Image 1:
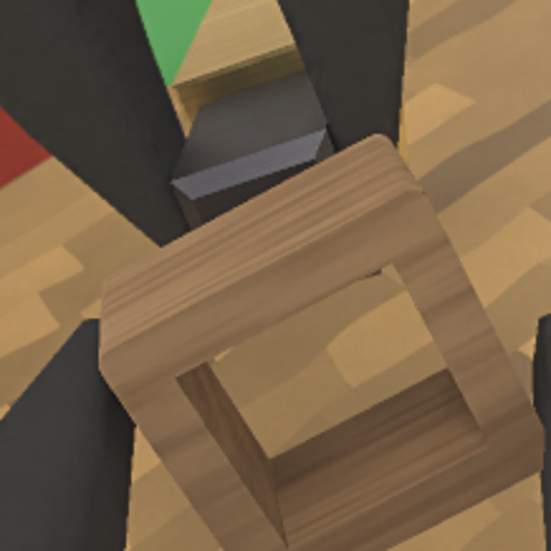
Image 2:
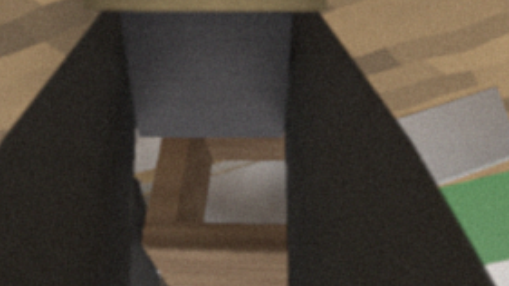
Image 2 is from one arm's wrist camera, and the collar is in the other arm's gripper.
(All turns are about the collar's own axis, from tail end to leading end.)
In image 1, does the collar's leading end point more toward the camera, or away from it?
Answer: Away
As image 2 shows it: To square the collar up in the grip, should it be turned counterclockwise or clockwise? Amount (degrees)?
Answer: Counterclockwise, 26°
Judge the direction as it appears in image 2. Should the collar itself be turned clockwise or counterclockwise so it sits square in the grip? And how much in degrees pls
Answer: Counterclockwise, 26°
